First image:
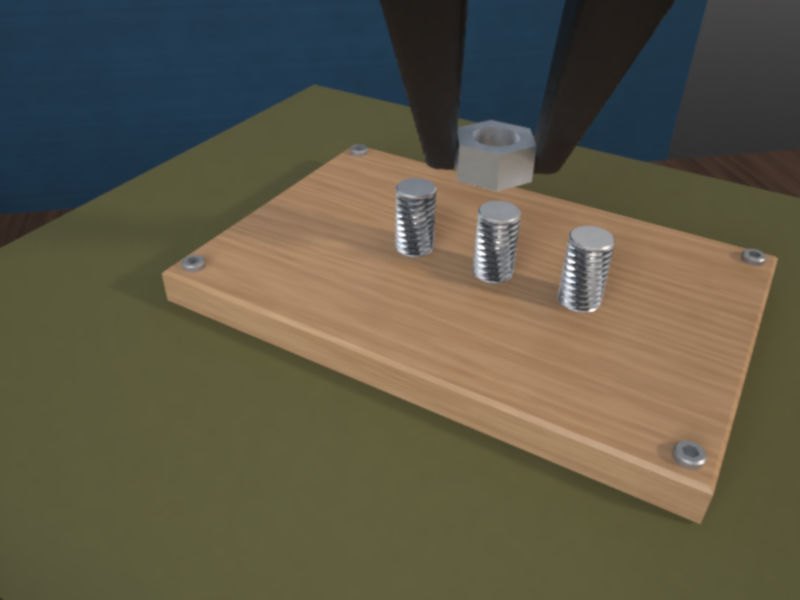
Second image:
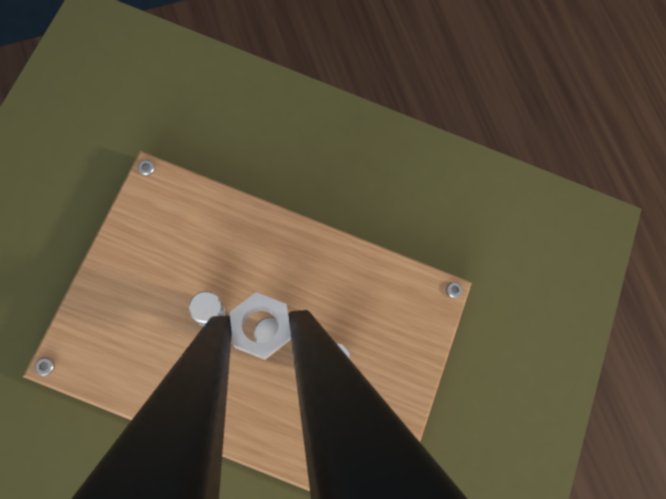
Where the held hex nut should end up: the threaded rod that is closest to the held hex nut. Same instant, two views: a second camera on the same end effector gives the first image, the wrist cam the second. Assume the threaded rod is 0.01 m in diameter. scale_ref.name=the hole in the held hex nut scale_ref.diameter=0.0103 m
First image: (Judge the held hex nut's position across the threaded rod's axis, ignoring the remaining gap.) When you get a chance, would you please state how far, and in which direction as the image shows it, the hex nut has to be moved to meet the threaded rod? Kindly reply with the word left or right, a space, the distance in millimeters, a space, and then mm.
right 2.6 mm
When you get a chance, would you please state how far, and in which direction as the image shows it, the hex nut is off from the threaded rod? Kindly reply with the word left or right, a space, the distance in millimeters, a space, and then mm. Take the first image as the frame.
left 2.6 mm
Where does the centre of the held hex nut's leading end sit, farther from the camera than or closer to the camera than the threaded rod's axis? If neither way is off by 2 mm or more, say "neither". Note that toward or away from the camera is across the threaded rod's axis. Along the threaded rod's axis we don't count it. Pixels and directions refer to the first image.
neither
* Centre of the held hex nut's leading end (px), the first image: [492, 173]
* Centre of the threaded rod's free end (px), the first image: [499, 210]
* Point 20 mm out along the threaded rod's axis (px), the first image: [509, 127]
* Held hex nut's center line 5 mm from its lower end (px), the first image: [494, 151]
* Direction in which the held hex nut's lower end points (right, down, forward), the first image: [-0.01, 0.81, 0.58]
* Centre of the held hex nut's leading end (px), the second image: [261, 328]
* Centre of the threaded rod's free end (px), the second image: [270, 332]
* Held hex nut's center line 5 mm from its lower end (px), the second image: [260, 326]
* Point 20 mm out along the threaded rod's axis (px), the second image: [269, 324]
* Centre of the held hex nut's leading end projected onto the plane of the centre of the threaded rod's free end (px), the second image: [261, 331]
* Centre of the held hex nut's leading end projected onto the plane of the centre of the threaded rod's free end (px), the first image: [488, 209]
